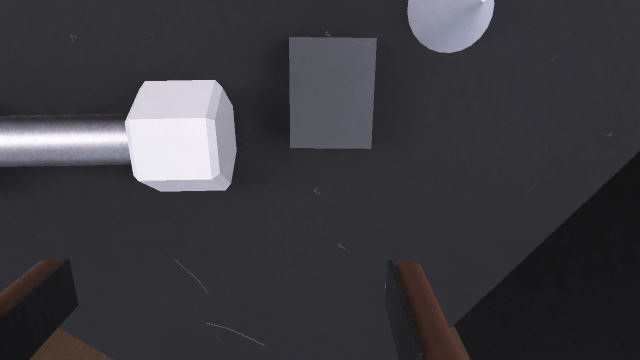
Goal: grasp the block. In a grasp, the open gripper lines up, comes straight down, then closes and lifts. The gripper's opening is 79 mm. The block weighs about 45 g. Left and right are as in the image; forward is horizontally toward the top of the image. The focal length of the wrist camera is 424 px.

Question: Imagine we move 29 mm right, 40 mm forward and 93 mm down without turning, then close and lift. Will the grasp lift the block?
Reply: No
